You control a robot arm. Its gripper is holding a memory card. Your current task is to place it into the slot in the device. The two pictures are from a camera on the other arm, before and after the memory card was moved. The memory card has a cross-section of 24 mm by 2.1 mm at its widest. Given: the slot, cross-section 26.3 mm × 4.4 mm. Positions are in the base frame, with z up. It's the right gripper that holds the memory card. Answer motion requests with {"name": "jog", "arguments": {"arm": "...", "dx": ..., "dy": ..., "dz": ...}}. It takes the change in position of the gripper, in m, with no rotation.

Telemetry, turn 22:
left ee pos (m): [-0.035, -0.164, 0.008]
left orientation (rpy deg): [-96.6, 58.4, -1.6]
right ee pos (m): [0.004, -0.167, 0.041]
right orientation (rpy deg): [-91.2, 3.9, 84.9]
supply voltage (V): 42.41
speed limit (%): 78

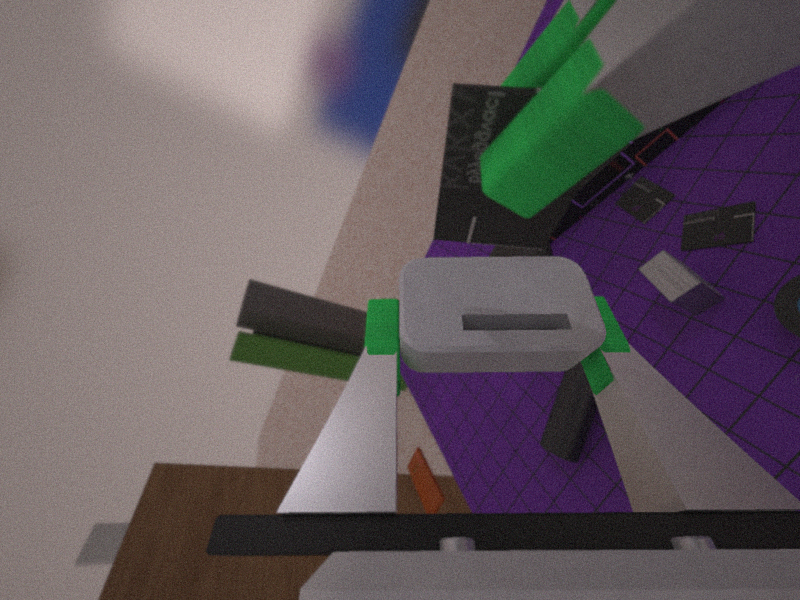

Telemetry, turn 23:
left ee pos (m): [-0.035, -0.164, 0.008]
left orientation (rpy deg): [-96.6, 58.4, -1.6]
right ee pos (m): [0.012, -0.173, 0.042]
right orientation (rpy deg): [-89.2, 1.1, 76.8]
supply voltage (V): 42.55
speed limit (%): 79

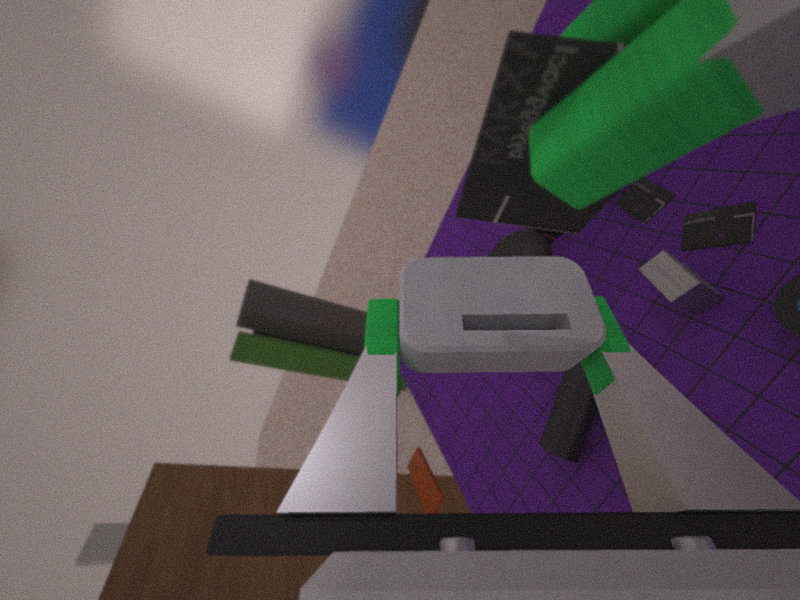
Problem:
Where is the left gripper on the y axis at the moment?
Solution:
-0.164 m
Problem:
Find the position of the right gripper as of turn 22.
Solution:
[0.004, -0.167, 0.041]
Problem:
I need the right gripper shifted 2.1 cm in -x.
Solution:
{"name": "jog", "arguments": {"arm": "right", "dx": -0.021, "dy": 0.000, "dz": 0.000}}
